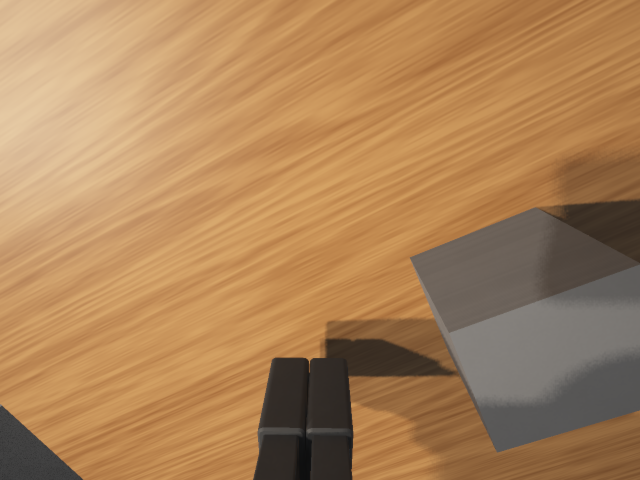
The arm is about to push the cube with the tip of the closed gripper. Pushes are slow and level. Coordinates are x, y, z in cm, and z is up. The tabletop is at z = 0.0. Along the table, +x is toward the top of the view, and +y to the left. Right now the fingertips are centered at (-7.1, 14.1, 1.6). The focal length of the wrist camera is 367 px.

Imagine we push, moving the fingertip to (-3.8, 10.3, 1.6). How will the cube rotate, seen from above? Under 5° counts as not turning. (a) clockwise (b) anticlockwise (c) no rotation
a

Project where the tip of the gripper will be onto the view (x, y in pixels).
(460, 284)

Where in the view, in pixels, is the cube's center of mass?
(517, 319)

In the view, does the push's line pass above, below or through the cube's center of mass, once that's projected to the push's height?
Above it

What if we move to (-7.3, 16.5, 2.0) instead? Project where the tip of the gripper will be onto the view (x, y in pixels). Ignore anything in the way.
(223, 404)

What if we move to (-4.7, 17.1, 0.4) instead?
(207, 293)

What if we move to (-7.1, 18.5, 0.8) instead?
(167, 366)

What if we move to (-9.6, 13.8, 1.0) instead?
(321, 432)

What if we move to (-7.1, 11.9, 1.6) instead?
(386, 388)
